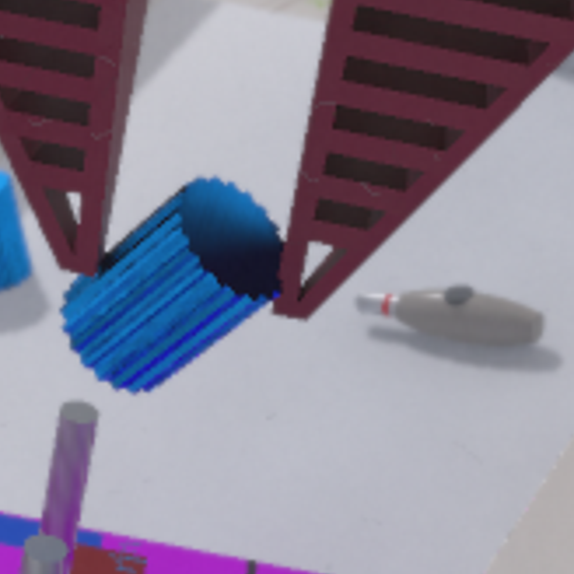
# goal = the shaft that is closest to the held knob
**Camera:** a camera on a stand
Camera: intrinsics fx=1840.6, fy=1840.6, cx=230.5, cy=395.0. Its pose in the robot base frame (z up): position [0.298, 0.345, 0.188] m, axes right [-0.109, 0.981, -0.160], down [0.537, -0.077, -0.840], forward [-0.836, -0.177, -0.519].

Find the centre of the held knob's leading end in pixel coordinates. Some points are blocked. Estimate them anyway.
(116, 334)
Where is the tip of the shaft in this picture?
(79, 411)
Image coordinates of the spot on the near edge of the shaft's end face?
(77, 422)
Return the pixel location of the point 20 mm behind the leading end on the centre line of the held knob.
(216, 252)
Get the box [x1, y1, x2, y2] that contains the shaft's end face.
[59, 400, 99, 423]
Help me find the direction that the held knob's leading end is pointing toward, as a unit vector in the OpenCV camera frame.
[-0.62, 0.45, 0.64]
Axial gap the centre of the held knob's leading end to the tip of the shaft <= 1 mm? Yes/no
No
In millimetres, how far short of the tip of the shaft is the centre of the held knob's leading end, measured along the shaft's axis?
14.5 mm
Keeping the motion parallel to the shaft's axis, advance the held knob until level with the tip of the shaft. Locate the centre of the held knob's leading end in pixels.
(98, 430)
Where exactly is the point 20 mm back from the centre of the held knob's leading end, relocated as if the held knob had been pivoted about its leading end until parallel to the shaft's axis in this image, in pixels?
(143, 189)
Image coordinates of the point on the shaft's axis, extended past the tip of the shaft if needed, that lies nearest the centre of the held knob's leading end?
(96, 315)
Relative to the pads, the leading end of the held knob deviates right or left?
Left
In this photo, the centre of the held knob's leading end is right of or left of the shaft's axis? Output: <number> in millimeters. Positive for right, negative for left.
2.8
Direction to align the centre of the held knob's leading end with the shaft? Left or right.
Left
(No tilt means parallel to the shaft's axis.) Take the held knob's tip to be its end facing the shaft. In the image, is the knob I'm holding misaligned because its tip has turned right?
No
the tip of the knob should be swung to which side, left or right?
right
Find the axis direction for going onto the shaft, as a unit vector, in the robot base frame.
[0.02, -0.34, -0.94]
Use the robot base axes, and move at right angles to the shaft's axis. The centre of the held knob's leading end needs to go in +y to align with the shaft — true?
No
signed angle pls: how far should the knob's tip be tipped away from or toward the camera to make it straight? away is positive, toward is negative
-18°
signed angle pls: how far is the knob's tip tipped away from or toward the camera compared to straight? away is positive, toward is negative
+18°
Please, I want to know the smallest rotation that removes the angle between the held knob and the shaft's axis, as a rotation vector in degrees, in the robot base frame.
[30, -14, 5]
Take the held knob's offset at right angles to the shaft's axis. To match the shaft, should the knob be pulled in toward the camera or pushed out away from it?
Pushed out
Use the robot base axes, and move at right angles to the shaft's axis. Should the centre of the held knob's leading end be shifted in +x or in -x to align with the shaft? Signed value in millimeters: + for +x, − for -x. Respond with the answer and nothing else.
-3.2
